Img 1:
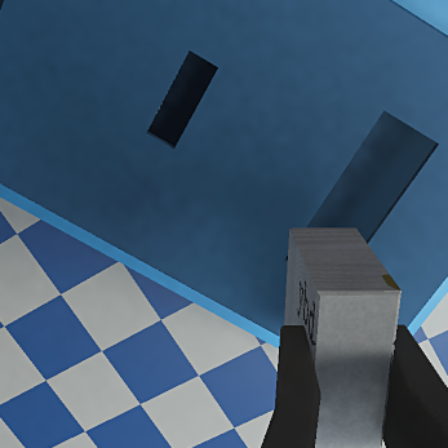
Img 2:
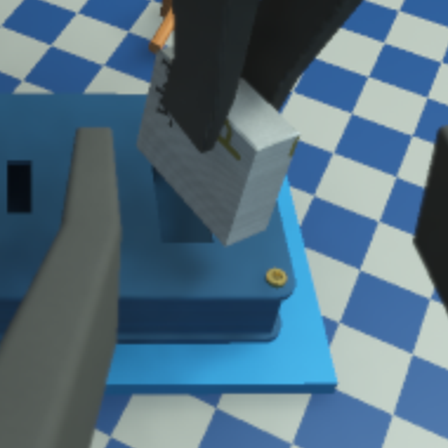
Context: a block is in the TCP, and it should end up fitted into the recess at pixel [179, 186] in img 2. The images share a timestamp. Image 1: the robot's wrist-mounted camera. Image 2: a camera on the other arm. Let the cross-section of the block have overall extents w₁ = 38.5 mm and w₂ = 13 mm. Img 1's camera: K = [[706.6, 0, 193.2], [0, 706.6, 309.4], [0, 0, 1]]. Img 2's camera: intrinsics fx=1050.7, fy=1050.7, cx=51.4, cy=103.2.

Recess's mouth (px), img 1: (358, 204)
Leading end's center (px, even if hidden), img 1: (315, 316)
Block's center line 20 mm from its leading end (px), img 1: (333, 362)
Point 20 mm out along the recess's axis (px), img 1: (370, 232)
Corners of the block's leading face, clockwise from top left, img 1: (291, 229), (352, 229), (337, 394), (282, 395)
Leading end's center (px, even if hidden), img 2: (198, 187)
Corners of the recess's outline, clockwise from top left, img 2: (147, 136), (195, 136), (213, 242), (161, 242)
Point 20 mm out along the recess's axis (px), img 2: (188, 138)
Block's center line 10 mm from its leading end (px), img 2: (206, 160)
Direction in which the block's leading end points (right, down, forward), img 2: [-0.11, 0.74, 0.66]
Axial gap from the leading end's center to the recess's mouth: 23.0 mm
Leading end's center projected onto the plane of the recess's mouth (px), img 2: (186, 243)
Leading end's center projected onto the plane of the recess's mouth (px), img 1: (308, 275)
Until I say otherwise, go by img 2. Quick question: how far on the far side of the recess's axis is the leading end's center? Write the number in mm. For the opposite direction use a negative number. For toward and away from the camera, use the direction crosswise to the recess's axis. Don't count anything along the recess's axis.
-19.4
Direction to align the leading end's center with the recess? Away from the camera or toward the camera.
Away
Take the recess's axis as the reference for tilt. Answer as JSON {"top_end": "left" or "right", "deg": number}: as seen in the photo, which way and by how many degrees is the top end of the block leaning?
{"top_end": "right", "deg": 3}
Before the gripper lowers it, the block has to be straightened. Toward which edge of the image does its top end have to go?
Left
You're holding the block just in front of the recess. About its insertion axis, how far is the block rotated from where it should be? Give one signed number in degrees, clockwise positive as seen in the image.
-29°
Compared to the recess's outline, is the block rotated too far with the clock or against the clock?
against
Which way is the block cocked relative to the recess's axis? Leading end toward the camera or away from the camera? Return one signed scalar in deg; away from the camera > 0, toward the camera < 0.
-4
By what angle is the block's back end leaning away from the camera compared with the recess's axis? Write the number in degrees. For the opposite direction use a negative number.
4
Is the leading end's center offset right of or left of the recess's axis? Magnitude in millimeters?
Right, 5.1 mm
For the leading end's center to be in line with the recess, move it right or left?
Left
